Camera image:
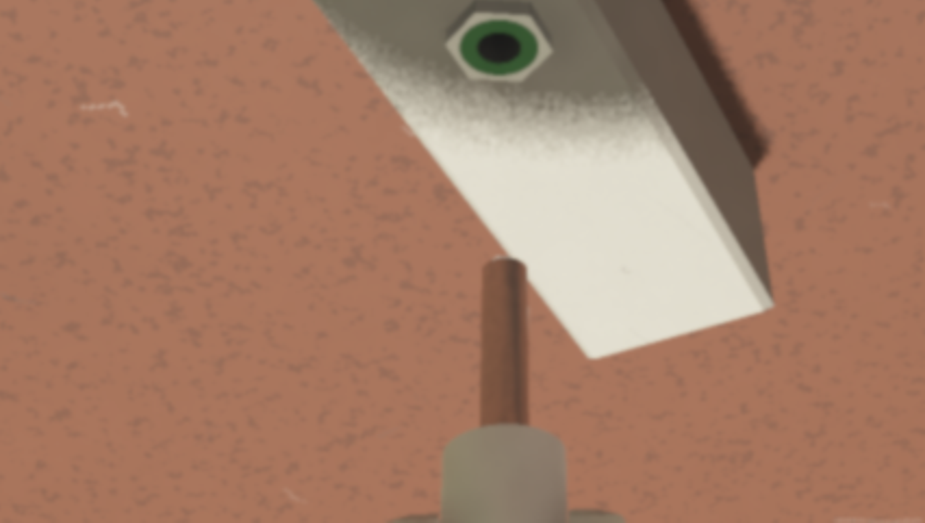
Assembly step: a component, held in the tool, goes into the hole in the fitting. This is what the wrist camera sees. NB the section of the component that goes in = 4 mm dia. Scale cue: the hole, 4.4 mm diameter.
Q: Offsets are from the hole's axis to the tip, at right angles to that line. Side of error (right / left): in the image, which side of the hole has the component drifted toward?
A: Right
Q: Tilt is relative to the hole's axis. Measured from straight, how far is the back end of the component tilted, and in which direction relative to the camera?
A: 3°, away from the camera
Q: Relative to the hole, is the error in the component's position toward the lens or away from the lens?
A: Away from the lens
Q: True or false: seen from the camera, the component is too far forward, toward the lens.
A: False
